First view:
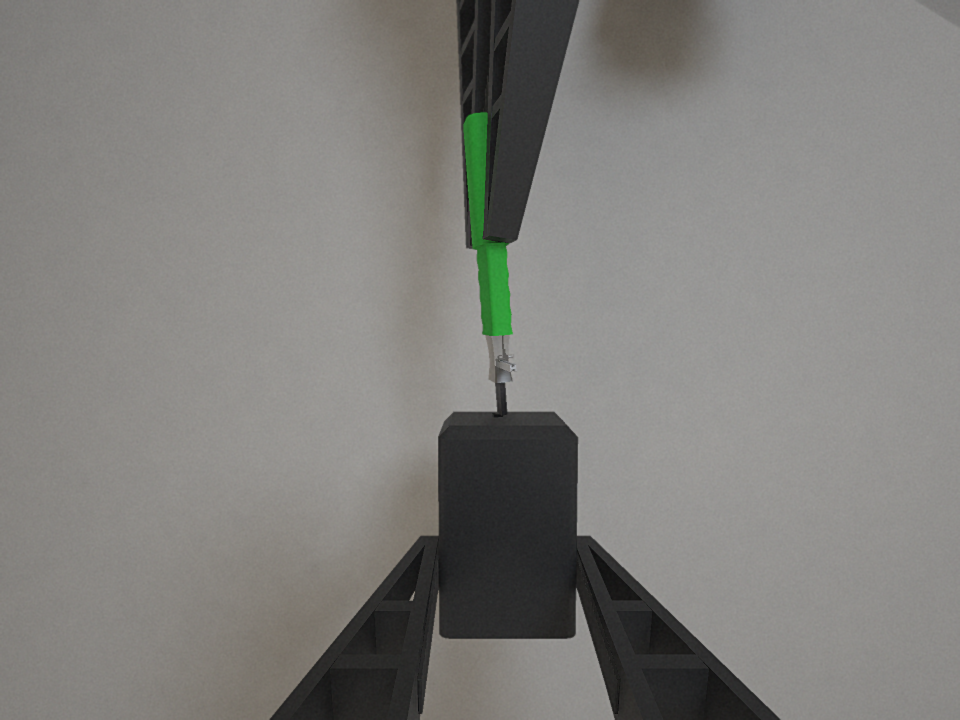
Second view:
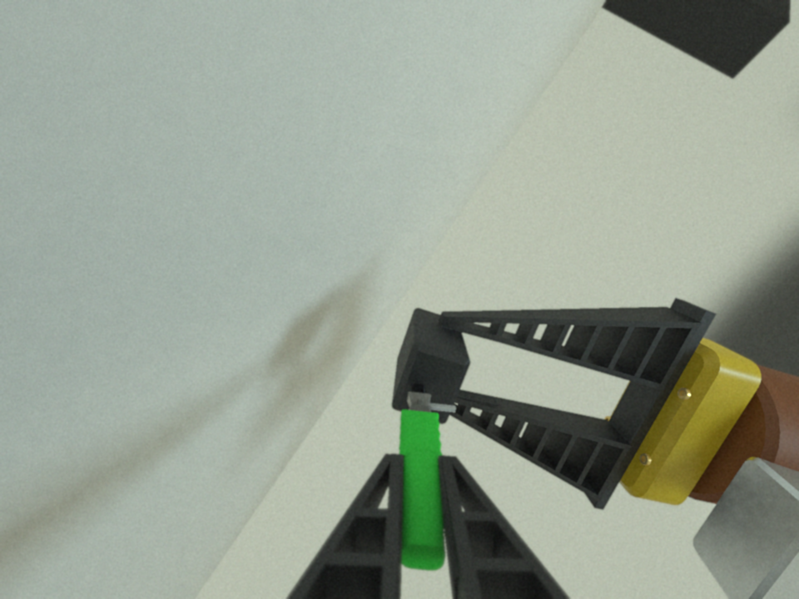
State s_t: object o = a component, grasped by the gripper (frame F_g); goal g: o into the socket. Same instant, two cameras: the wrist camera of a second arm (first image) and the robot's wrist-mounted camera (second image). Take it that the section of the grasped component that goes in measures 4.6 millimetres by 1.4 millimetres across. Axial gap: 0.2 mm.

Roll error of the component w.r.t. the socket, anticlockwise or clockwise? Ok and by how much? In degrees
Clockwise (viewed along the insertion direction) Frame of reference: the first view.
anticlockwise, 12°

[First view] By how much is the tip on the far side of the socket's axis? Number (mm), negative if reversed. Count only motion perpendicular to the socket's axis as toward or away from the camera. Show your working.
The first view: tip at (502, 413), socket at (497, 415)
The second view: tip at (418, 385), socket at (419, 388)
Let g be the gap along the axis, d the offset away from the first view's camera, and s the offset to the right in the first view
s ≈ 1.1 mm
In the first view it looks 0.4 mm out along the axis: 0.98 g + 0.17 d = 0.4
In the second view it looks -0.4 mm across the axis (right is positive): -0.93 d + 0.36 s = -0.4
Solving: g = 0.3 mm, d = 0.9 mm
Answer: 0.9

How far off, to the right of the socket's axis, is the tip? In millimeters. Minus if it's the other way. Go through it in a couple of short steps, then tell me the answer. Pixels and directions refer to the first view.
Tip at (502, 413), socket at (497, 415)
Gap along the axis ≈ 0.2 mm
Pushed straight in, it lands at (502, 414)
Its miss has a component of 5.0 px to the right
Scale that way ≈ 4.51 px/mm
Offset = 5.0 / 4.51 = 1.1 mm
Answer: 1.1

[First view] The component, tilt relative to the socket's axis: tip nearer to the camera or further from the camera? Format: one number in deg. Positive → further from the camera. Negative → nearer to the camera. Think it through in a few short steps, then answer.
If it were straight, the component would be seen about 80° from end-on
It's seen about 78° from end-on
Its rear end leans 80 - 78 = 2° nearer to the camera, so its tip points further from the camera
Answer: 2

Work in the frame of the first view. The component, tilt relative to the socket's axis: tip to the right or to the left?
right
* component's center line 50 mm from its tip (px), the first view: (485, 182)
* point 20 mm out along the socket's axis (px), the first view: (497, 324)
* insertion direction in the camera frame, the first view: [0.00, 1.00, 0.06]
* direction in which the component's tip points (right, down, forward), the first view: [0.08, 0.99, 0.10]
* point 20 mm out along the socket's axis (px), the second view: (420, 421)
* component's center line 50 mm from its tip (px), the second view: (421, 506)
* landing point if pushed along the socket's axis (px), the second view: (418, 385)
